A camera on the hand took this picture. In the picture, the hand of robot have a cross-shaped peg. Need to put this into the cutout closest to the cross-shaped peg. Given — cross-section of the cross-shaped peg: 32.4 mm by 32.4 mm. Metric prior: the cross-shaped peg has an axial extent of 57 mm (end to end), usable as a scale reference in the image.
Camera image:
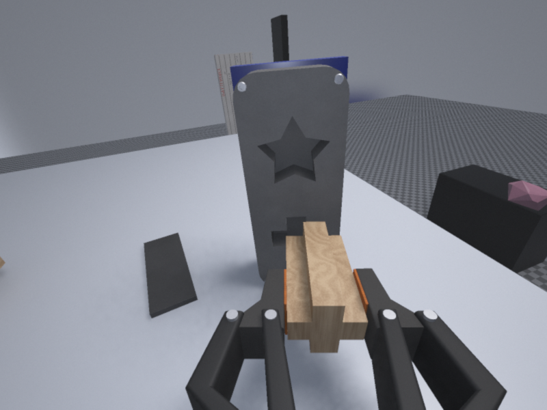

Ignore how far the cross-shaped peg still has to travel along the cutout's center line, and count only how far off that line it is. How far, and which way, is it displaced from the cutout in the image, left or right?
9 mm right
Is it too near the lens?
Yes
